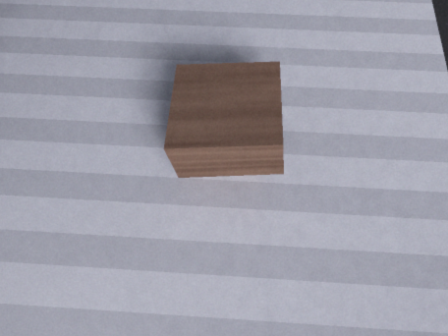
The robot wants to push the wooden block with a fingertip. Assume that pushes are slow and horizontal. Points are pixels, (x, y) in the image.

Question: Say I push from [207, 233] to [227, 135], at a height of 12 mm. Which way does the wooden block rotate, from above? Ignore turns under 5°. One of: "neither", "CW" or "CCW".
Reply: neither
